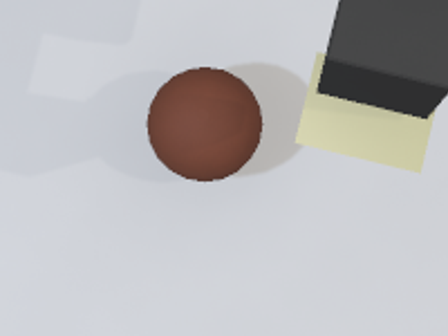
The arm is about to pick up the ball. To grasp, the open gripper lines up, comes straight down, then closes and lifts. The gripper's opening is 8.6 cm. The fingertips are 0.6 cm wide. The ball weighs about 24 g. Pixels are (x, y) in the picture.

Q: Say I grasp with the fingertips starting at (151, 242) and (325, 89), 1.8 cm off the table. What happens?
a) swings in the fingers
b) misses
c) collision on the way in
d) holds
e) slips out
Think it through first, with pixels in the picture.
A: Way in: clear.
The fingers overlap it by 1.6 cm from their tips.
They meet a corner or a slope.
That's too steep for friction to hold.
Answer: e
